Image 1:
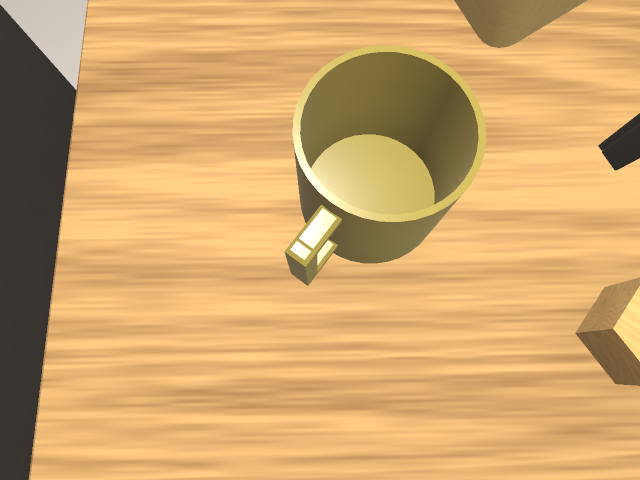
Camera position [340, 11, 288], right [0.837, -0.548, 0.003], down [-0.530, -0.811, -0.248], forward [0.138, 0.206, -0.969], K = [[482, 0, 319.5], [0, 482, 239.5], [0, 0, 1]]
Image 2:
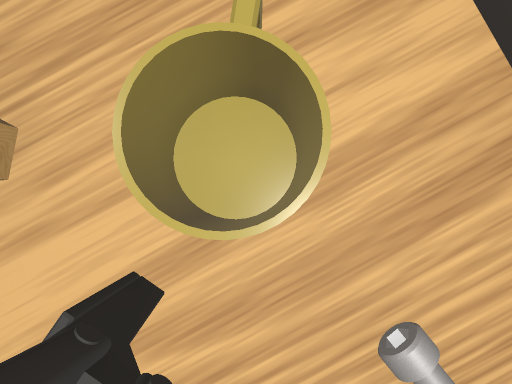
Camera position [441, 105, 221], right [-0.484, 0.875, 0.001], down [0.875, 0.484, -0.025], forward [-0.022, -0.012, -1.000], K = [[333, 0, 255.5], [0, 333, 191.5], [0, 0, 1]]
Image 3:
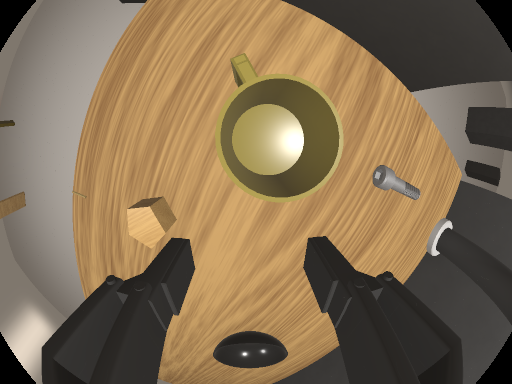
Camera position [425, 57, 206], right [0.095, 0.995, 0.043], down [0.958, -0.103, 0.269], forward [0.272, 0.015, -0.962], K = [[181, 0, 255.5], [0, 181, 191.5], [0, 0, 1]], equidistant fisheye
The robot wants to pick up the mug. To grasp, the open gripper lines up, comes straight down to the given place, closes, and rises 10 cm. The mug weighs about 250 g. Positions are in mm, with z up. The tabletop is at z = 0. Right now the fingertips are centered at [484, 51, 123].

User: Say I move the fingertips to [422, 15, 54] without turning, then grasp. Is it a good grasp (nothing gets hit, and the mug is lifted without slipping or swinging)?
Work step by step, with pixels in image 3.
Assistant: Open fingertips: [164, 148] and [235, 144]
Their height above the table: 54 mm
Way in: clear.
The fingers overlap it by 35 mm from their tips.
Width at the pads: 5 mm
Once gripped, the pads press on it about 5° from head-on.
Weight: about 250 g
Center of mass: [270, 133], 40 mm horizontally from the middle of where it's gripped
The pads can hold that.
Answer: Yes.
